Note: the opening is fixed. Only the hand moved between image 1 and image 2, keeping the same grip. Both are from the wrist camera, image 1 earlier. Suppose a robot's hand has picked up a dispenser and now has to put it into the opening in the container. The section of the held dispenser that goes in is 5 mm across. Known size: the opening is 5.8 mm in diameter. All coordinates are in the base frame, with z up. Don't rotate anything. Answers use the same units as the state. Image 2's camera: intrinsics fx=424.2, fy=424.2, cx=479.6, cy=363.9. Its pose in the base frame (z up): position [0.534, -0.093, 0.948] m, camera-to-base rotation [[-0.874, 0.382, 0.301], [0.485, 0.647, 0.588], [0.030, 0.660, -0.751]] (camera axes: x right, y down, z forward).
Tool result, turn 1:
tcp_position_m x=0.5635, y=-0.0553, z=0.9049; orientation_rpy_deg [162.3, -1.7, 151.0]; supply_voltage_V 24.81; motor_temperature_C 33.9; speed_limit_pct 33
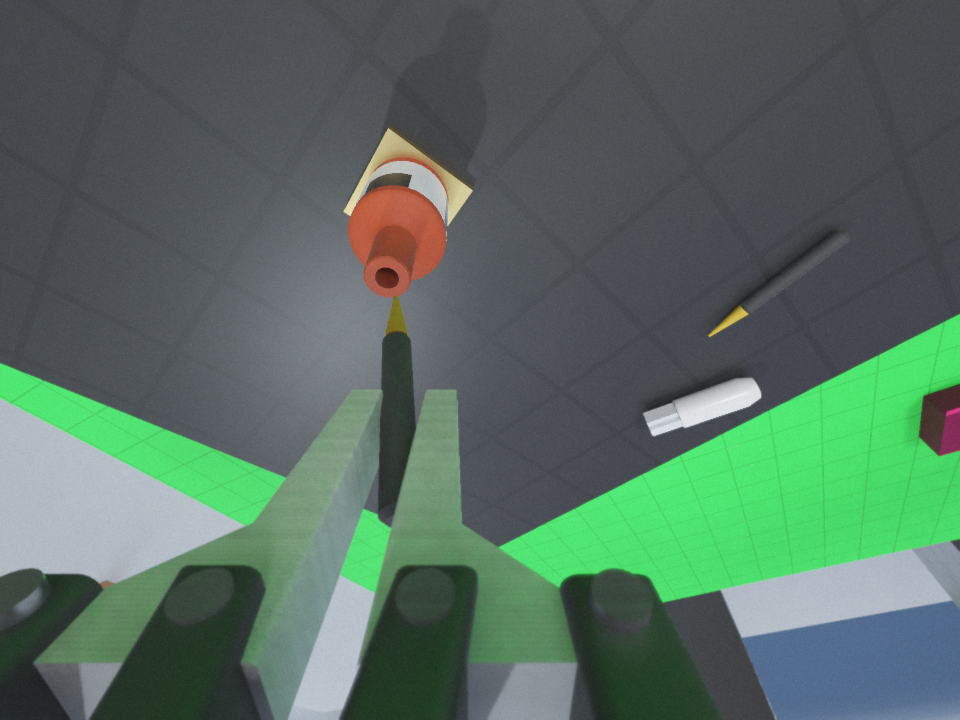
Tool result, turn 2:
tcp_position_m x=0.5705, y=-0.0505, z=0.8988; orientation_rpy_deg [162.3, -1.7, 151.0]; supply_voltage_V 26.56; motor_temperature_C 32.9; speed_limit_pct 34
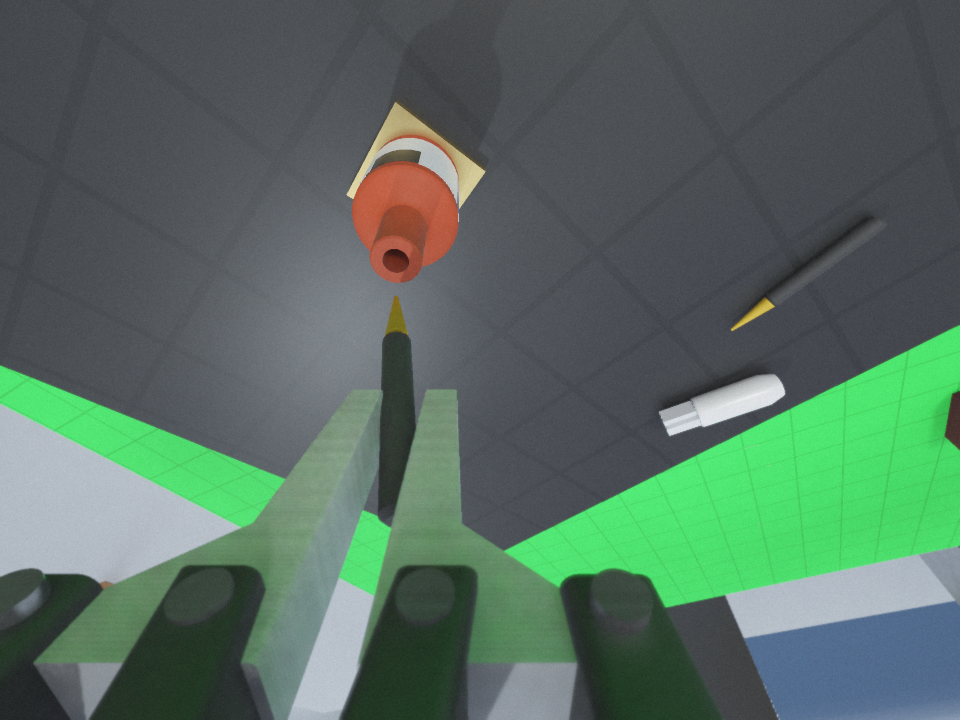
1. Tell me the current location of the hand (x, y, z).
x=0.5705, y=-0.0505, z=0.8988
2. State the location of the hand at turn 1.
x=0.5635, y=-0.0553, z=0.9049
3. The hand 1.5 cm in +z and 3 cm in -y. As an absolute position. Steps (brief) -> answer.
Now at x=0.5705, y=-0.0505, z=0.8988
Move by x=0.0000, y=-0.0300, z=0.0150
x: 0.5705 + 0.0000 = 0.5705
y: -0.0505 - 0.0300 = -0.0805
z: 0.8988 + 0.0150 = 0.9138
Answer: x=0.5705, y=-0.0805, z=0.9138
